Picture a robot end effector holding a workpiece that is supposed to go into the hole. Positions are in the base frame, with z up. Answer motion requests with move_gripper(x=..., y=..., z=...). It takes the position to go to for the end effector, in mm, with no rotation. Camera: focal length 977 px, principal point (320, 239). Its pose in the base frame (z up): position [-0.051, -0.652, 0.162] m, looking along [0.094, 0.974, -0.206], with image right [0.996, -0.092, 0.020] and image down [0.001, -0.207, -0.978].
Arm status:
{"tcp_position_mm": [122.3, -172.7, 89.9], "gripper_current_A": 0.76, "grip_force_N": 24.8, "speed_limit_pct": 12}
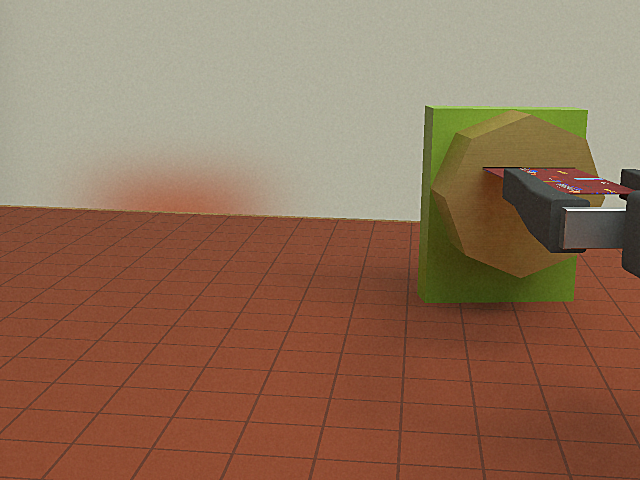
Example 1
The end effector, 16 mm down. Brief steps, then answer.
Now at [122.3, -172.7, 89.9]
Move by [0.0, 0.0, -16.0]
x: 122.3 + 0.0 = 122.3
y: -172.7 + 0.0 = -172.7
z: 89.9 - 16.0 = 73.9
=> move_gripper(x=122.3, y=-172.7, z=73.9)

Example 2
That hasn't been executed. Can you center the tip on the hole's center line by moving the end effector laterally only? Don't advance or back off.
move_gripper(x=122.3, y=-172.7, z=90.0)
